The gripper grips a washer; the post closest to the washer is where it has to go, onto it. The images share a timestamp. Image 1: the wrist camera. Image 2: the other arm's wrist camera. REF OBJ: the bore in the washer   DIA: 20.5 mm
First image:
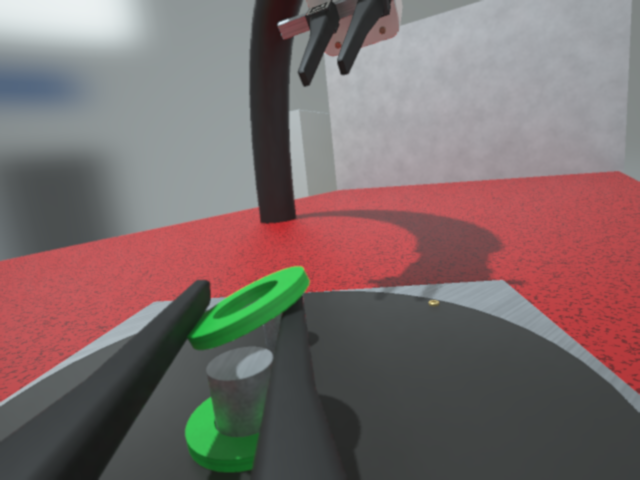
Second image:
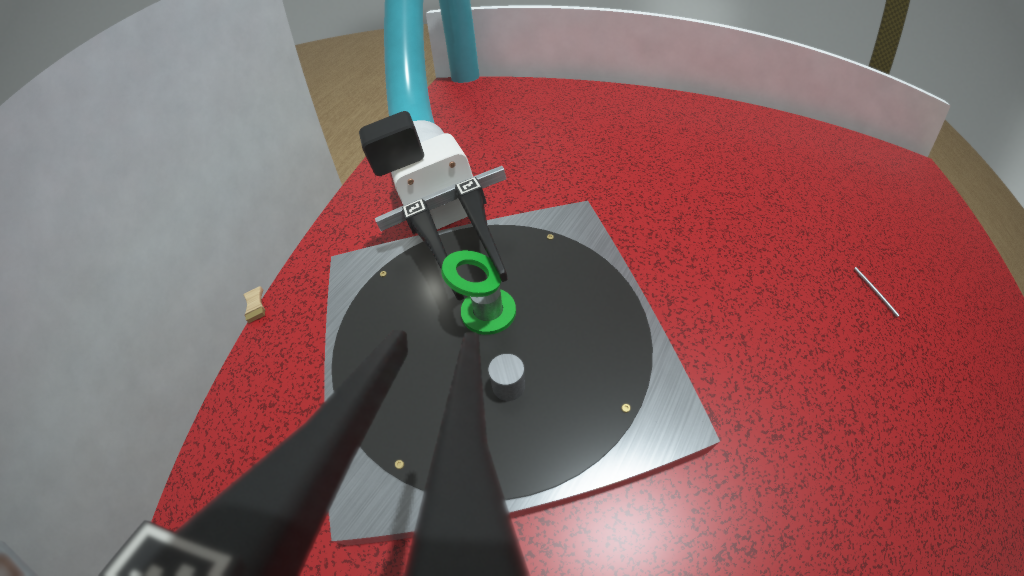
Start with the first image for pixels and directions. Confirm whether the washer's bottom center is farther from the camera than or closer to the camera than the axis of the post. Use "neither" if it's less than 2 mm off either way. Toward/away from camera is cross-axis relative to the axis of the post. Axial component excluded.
closer
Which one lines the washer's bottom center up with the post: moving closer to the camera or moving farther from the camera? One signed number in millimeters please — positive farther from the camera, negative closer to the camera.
3.7
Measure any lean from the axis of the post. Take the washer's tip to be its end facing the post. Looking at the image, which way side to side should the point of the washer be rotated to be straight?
Left
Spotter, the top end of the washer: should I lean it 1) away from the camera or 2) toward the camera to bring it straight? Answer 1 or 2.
2
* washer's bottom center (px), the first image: (252, 310)
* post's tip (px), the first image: (240, 362)
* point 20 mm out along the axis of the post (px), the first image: (230, 298)
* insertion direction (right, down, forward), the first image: [0.10, 0.98, 0.18]
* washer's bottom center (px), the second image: (471, 275)
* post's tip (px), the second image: (485, 292)
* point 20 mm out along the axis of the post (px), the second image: (481, 270)
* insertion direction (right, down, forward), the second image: [0.06, 0.65, 0.76]
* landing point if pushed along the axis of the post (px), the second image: (474, 292)
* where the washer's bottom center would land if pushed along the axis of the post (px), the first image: (260, 363)
